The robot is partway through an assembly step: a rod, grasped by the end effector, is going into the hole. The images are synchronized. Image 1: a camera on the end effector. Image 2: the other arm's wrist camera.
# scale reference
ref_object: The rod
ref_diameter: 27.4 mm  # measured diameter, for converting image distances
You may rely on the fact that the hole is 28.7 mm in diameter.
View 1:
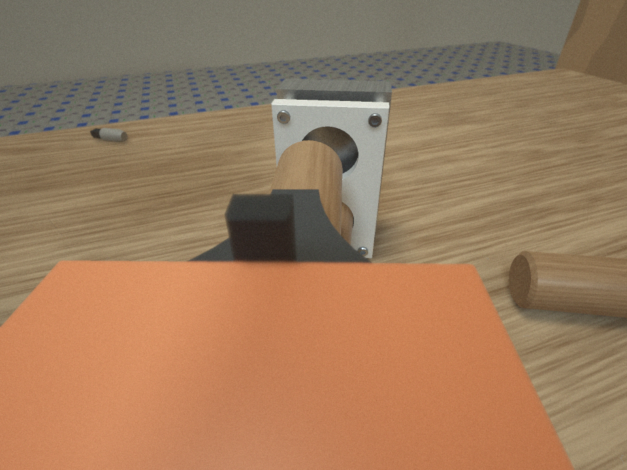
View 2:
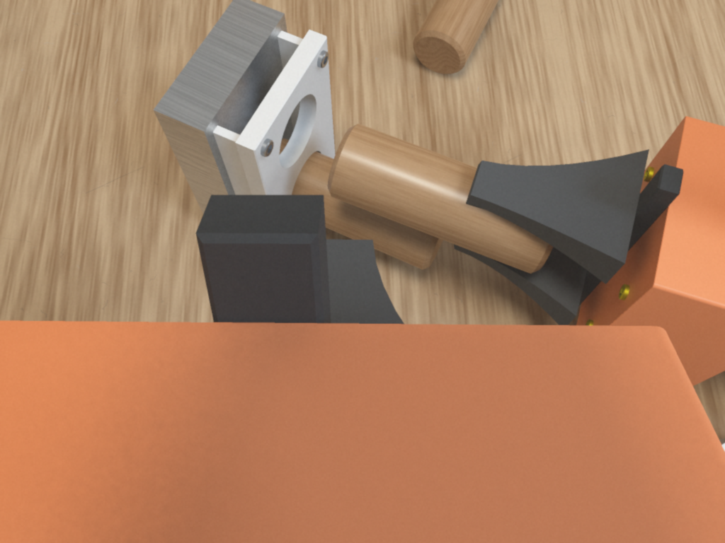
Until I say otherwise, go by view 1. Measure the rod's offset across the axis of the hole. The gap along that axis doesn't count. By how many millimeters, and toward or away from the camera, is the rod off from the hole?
1.7 mm toward the camera.
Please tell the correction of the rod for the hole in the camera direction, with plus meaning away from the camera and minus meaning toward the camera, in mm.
+1.7 mm
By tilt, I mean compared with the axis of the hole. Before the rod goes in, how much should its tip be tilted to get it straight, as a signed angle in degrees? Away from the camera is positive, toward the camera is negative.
+2°
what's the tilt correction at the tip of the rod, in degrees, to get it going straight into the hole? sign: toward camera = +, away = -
-2°
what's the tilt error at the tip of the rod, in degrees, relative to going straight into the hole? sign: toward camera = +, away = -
+2°
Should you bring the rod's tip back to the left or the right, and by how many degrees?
The right, 5°
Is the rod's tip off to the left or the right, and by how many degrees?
The left, 5°
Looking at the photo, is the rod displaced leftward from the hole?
Yes
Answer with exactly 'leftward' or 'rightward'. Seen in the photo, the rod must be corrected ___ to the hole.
rightward
